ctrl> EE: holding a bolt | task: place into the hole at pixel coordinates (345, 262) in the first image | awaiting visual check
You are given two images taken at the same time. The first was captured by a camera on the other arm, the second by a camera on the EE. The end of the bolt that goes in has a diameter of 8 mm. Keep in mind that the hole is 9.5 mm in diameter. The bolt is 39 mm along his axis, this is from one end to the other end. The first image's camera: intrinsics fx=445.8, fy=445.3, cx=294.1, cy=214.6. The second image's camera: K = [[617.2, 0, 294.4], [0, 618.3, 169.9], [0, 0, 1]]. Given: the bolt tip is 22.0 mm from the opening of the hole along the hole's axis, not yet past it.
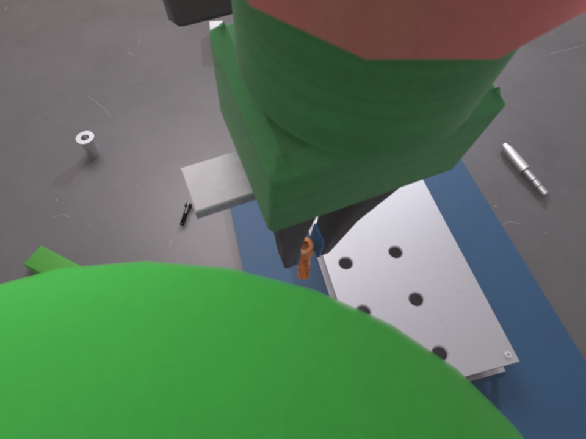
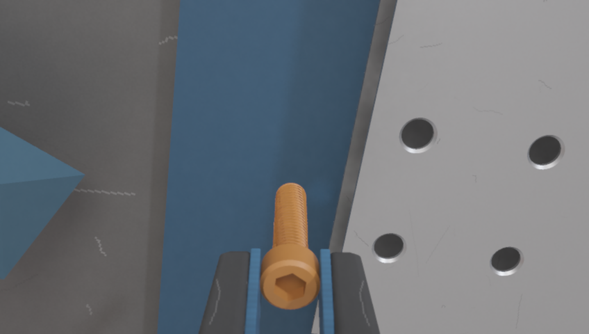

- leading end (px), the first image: (303, 274)
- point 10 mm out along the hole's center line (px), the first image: (347, 256)
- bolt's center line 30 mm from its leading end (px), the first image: (303, 252)
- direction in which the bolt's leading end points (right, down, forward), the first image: [0.02, 0.56, 0.83]
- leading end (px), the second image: (290, 195)
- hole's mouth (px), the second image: (418, 135)
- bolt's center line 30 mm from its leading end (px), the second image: (290, 262)
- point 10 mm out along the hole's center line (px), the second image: (426, 149)
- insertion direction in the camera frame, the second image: [-0.03, -0.44, 0.90]
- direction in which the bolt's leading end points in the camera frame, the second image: [0.00, -0.44, 0.90]
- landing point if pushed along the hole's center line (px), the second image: (288, 159)
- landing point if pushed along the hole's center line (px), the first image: (302, 289)
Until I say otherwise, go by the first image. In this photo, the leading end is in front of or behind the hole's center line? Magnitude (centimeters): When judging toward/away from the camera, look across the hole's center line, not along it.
in front, 2.60 cm
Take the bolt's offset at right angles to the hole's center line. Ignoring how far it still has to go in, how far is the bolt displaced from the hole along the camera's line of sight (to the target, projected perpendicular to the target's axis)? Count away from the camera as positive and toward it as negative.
-26.0 mm
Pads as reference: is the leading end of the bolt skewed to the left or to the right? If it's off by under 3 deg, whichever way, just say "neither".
neither
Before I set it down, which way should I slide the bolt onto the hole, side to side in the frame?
Right
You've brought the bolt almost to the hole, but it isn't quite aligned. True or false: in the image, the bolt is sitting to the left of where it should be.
True
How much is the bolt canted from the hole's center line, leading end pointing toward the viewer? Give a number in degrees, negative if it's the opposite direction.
-1
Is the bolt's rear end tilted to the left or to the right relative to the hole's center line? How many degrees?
left, 1 deg
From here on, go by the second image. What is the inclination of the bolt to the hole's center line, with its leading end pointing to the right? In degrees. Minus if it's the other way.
2
